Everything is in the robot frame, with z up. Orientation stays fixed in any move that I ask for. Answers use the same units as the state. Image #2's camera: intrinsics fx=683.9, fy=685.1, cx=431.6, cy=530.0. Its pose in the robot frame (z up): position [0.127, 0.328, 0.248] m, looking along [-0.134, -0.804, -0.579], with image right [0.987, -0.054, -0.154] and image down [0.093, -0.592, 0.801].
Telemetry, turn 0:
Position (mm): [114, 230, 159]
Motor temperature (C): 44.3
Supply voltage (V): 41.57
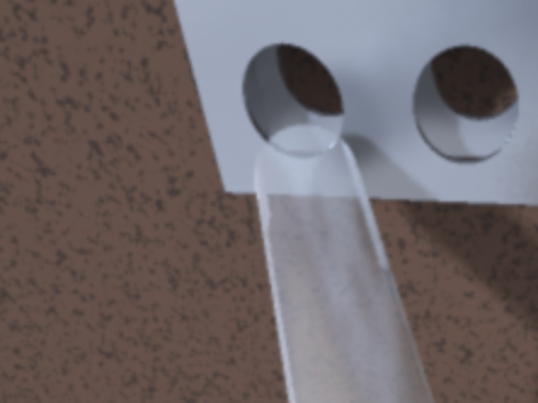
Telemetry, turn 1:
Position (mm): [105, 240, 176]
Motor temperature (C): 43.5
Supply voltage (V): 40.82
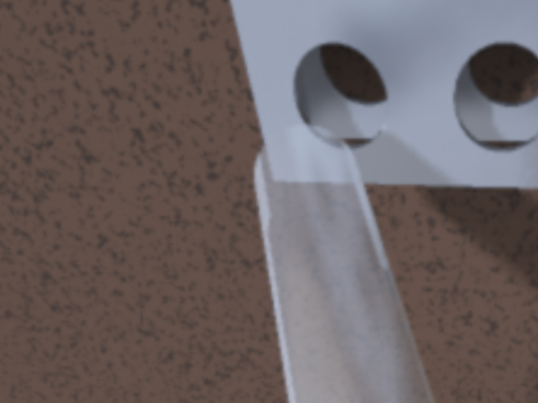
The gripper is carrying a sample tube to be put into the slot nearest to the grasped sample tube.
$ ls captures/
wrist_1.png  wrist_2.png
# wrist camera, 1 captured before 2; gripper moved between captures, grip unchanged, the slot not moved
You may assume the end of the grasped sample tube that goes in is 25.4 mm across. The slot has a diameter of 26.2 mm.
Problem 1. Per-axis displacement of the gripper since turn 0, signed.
[-9, 10, 17]
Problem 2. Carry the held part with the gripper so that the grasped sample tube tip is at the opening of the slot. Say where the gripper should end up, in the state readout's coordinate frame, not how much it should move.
[106, 244, 142]
